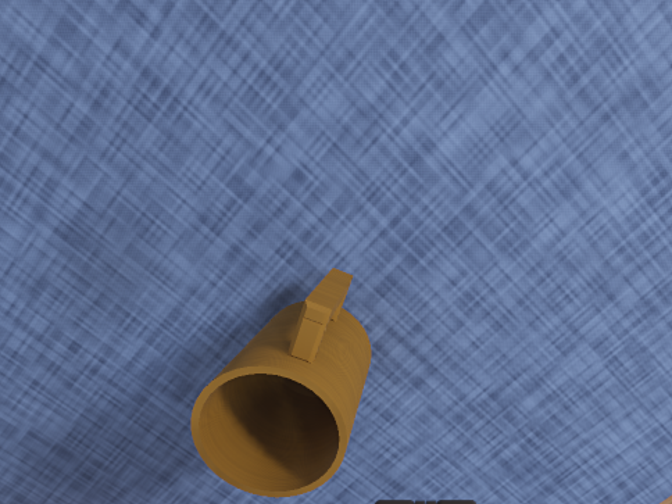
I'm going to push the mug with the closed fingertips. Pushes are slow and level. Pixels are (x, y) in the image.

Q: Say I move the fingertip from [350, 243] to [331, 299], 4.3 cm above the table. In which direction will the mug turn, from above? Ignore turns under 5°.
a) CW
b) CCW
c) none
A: c
